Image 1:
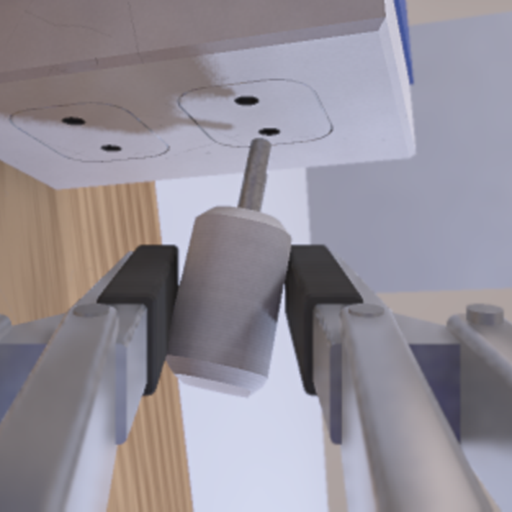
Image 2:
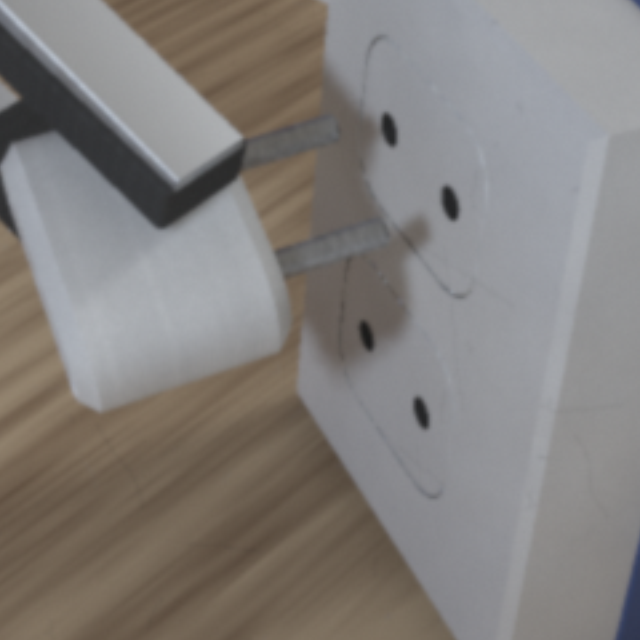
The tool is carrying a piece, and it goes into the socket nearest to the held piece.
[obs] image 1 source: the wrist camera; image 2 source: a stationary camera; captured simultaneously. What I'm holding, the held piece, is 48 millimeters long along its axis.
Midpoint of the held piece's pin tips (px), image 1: (260, 157)
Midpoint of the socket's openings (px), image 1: (258, 117)
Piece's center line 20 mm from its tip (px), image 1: (242, 245)
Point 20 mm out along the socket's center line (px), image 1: (259, 204)
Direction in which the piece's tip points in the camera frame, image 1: [0.20, -0.90, 0.40]
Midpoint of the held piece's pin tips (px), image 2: (360, 177)
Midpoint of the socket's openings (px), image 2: (418, 165)
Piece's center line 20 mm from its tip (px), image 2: (229, 219)
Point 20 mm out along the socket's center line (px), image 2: (294, 194)
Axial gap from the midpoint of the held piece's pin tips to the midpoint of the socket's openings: 9.6 mm
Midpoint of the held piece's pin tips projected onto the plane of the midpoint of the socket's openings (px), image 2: (418, 163)
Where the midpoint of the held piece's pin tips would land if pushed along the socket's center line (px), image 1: (259, 116)

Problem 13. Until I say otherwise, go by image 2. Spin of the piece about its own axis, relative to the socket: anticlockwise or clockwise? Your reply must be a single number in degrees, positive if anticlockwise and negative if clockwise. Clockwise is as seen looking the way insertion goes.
-17.1

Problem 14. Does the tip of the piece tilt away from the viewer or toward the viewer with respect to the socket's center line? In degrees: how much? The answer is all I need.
10.4° toward

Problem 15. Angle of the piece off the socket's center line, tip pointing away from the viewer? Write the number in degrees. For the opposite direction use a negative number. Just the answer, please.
-10.4

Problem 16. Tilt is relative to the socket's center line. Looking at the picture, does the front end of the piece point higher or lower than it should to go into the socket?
higher

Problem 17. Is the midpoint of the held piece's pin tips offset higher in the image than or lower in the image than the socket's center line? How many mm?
0.3 mm higher

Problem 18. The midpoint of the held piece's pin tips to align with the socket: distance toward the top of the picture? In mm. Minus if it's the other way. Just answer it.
-0.3
